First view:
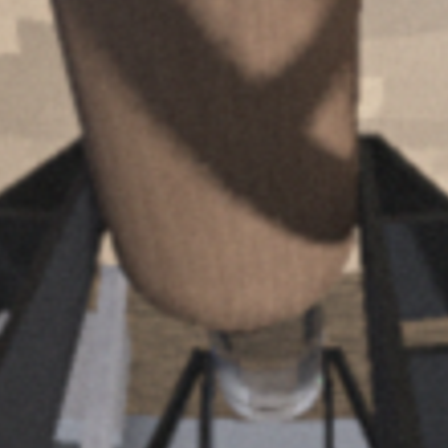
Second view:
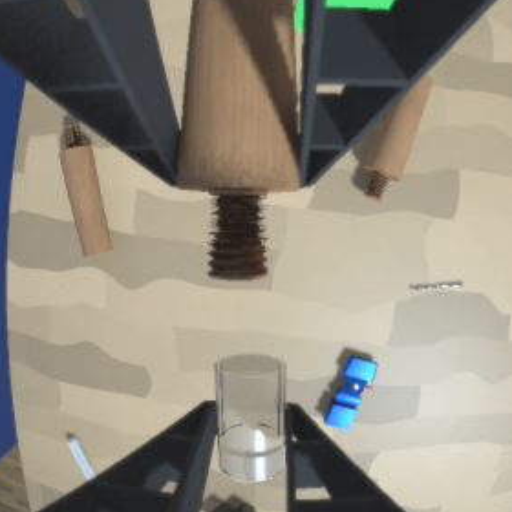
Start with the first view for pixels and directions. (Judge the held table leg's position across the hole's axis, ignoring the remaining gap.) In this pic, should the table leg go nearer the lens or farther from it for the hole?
Farther

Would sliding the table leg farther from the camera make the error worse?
No

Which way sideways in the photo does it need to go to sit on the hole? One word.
right

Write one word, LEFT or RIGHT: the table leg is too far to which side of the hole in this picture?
LEFT
